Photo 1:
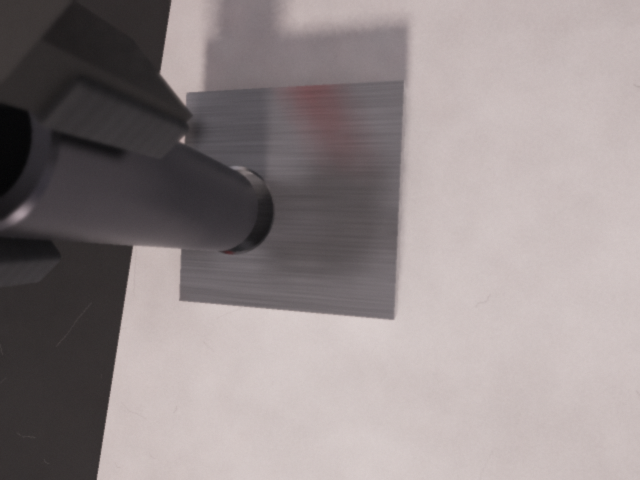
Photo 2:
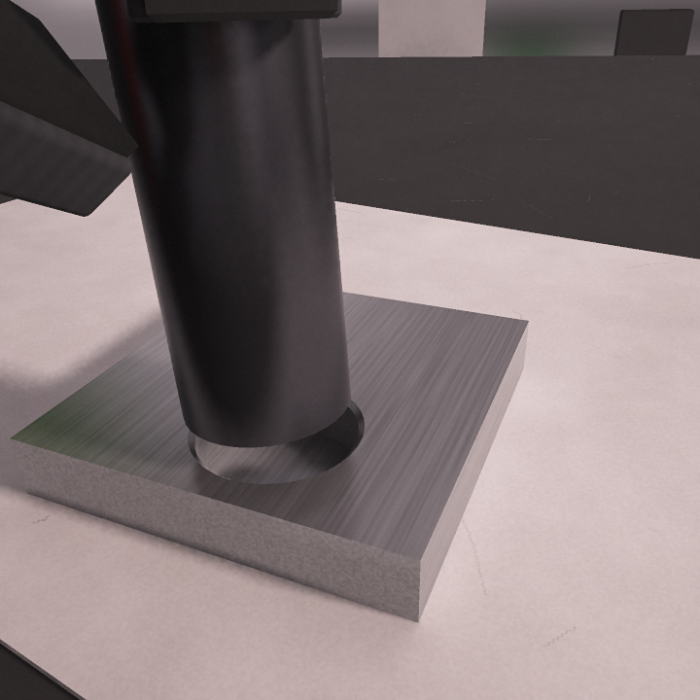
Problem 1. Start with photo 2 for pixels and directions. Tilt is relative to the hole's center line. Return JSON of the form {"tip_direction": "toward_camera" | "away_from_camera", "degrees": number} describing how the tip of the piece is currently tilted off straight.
{"tip_direction": "toward_camera", "degrees": 3}
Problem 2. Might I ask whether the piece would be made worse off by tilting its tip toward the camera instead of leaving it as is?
Yes
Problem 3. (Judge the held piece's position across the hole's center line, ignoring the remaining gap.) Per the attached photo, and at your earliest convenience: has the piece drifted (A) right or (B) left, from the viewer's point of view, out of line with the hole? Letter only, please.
B
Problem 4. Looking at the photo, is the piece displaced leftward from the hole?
Yes
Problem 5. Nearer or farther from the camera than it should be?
nearer
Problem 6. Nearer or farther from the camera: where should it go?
farther
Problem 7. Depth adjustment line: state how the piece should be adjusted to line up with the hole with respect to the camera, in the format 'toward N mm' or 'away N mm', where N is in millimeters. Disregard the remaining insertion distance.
away 2.0 mm
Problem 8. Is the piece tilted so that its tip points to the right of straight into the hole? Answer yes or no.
yes
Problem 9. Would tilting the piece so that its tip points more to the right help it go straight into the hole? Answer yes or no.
no
